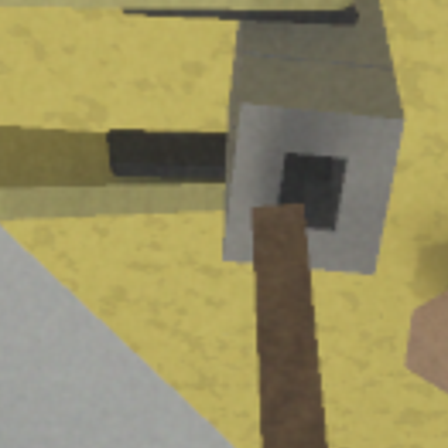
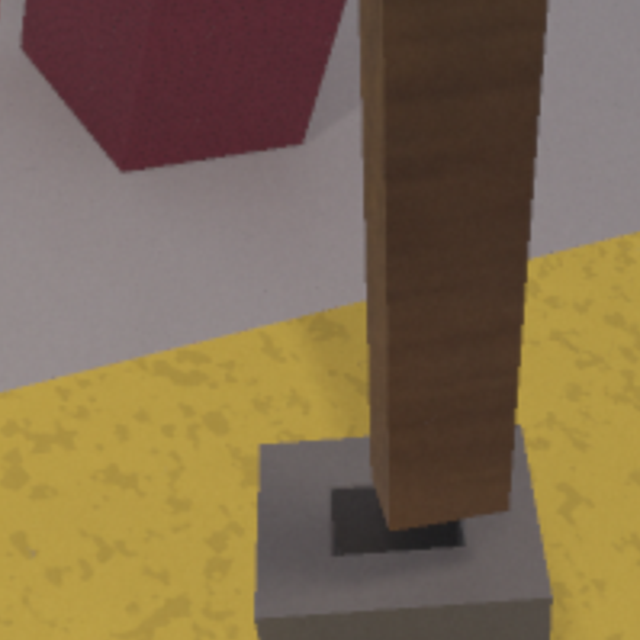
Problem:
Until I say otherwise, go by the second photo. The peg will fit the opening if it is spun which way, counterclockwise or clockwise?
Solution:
clockwise
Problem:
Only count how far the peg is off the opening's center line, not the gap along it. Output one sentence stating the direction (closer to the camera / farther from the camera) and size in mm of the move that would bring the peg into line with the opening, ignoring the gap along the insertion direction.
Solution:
Move it 3.0 mm farther from the camera.
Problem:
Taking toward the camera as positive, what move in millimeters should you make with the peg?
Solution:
-3.0 mm
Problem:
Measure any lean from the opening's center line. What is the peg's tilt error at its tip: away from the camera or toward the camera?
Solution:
The tip is off by 1.8° toward the camera.
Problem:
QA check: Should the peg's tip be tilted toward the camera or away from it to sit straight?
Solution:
The tip should be tilted 1.8° away from the camera.
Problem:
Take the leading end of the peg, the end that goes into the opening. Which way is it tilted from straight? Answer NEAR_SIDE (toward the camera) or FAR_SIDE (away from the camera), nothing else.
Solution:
NEAR_SIDE
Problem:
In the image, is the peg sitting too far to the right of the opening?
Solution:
Yes
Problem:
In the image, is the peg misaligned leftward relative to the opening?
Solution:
No
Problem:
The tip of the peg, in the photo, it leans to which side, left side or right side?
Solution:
left
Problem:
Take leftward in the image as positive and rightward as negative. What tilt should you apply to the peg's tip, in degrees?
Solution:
-2.7°
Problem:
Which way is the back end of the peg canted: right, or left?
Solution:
It's canted right.
